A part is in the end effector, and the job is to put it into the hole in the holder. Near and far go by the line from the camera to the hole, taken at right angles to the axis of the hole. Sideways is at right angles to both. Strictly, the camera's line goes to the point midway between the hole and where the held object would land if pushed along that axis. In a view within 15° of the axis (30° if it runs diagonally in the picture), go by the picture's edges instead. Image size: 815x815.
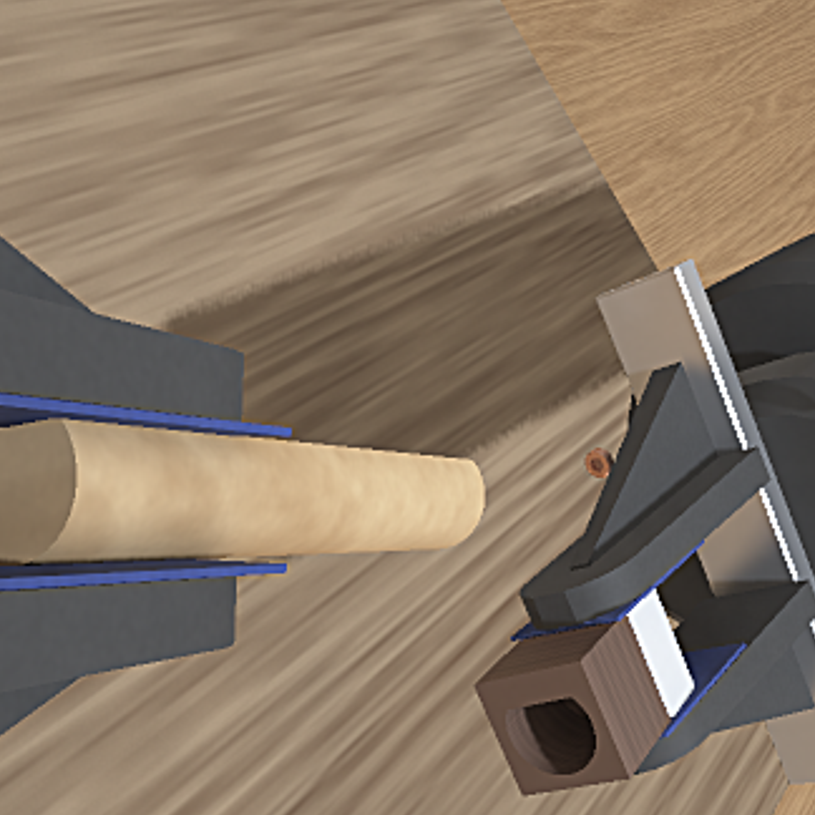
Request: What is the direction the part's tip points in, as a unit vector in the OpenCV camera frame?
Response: [0.38, 0.03, 0.93]
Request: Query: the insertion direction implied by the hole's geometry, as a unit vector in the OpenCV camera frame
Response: [0.41, -0.32, 0.85]
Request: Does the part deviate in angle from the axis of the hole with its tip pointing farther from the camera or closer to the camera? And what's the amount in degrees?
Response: farther, 16°
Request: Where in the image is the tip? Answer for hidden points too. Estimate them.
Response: (437, 496)
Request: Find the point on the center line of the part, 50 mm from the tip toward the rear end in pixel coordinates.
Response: (37, 479)
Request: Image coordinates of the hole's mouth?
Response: (550, 731)
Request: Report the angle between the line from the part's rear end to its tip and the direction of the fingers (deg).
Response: 0°
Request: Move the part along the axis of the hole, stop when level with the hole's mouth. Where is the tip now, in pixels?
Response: (516, 444)
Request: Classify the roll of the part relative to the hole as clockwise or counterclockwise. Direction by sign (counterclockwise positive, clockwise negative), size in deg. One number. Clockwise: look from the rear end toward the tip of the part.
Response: -9
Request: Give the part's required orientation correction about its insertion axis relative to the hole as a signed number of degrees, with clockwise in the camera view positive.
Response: -9°
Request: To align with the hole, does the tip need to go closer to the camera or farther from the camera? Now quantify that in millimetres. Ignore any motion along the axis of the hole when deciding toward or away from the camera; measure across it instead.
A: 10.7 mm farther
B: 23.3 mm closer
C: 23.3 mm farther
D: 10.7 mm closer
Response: C
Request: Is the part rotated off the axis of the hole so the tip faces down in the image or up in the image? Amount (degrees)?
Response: down, 14°
